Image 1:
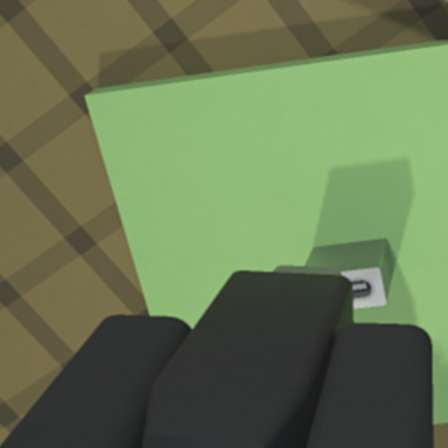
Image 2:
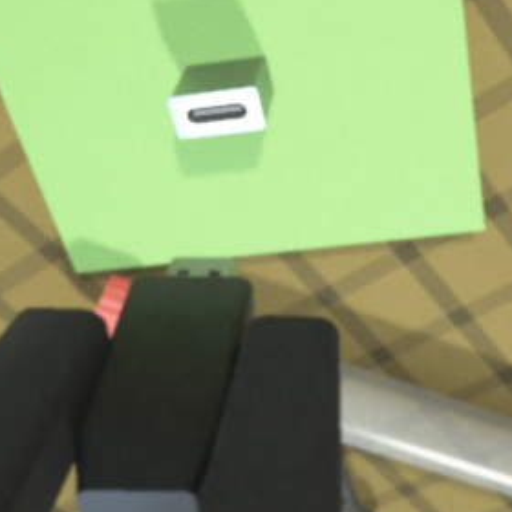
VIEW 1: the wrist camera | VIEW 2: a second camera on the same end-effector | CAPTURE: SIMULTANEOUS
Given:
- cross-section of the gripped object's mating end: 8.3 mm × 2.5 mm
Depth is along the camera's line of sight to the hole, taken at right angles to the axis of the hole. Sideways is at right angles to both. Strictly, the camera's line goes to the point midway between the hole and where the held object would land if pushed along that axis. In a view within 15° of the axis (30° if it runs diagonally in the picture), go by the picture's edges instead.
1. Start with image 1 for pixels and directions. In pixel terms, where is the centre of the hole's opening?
(342, 291)
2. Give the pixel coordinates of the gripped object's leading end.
(308, 275)
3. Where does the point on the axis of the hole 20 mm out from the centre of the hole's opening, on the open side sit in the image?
(316, 367)
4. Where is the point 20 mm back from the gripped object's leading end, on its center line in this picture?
(259, 367)
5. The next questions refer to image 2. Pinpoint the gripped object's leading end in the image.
(204, 264)
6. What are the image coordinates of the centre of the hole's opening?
(216, 113)
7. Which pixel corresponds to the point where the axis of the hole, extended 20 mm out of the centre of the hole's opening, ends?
(183, 196)
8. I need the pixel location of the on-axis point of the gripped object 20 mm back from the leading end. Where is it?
(172, 385)
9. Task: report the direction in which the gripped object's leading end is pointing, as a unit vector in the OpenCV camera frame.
[-0.01, -0.52, 0.85]
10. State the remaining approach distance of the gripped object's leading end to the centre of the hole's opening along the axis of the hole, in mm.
18 mm
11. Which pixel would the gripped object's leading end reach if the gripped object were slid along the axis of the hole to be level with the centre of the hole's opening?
(230, 185)
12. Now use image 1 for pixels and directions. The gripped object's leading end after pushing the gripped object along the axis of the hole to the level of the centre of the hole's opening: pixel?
(333, 218)
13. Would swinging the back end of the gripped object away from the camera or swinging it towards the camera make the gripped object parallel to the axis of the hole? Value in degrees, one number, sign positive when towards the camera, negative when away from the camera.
1
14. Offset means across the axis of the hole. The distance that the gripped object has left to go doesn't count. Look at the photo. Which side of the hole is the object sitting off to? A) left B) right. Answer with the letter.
A
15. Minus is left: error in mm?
-5 mm
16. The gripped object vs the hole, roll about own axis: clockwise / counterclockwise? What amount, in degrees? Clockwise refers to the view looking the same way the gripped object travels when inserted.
10° clockwise
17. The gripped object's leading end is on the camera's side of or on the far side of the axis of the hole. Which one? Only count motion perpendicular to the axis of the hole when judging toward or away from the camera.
Camera's side
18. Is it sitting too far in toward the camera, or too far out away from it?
Too far in toward the camera
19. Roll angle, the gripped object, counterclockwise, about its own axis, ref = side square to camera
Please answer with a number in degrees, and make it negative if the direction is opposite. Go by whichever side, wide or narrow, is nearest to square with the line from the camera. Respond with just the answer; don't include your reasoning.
27
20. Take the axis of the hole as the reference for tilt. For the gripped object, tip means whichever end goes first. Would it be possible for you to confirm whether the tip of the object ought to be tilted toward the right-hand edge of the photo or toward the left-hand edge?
It ought to be tilted toward the left-hand edge.
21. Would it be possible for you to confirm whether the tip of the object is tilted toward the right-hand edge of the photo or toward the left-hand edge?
It is tilted toward the right-hand edge.
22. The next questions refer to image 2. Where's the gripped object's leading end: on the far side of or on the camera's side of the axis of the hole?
Far side
